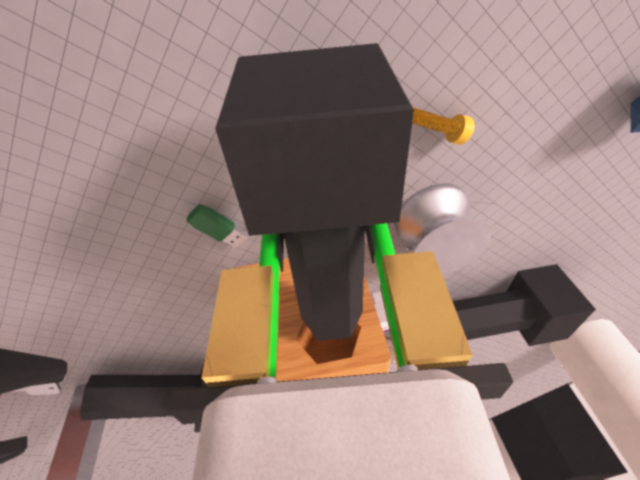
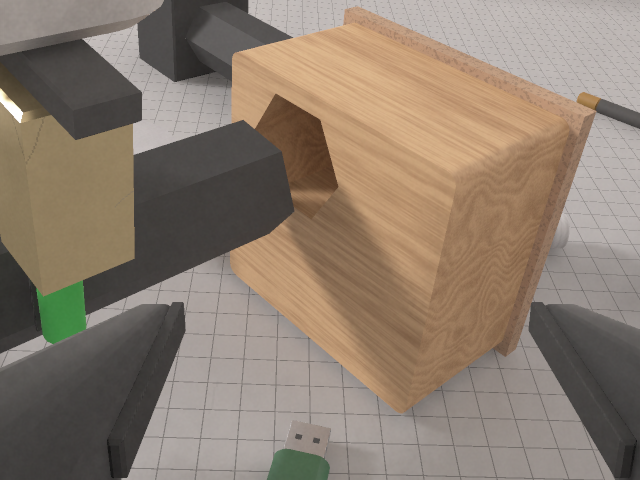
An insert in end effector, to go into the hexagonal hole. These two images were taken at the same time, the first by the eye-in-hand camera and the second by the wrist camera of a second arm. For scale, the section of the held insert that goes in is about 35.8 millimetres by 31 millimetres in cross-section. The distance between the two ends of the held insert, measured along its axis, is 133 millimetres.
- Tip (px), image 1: (331, 314)
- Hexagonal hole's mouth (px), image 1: (328, 333)
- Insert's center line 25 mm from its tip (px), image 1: (329, 289)
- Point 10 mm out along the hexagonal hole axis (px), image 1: (327, 324)
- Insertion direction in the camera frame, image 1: [0.07, 0.69, 0.72]
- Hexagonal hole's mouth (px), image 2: (293, 157)
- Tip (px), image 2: (256, 178)
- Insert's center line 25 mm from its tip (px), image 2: (186, 205)
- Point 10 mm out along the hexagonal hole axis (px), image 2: (268, 167)
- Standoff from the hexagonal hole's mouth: 11.4 mm
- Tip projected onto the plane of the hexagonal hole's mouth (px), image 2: (285, 166)
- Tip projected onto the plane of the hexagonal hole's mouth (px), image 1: (332, 325)
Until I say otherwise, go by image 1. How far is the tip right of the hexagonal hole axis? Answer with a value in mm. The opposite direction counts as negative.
+2.8
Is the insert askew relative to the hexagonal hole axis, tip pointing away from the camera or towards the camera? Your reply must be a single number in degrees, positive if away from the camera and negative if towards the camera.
0
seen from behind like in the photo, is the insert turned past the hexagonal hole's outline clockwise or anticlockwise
clockwise
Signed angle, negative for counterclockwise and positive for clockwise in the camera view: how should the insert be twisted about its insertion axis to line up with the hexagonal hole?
-7°
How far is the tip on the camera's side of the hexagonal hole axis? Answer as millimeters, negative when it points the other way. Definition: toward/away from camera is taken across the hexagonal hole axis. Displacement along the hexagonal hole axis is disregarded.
-5.3
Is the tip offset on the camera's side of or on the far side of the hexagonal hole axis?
Far side
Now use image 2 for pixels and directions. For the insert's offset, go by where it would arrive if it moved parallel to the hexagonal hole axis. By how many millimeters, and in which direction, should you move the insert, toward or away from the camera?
5.7 mm toward the camera
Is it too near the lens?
No
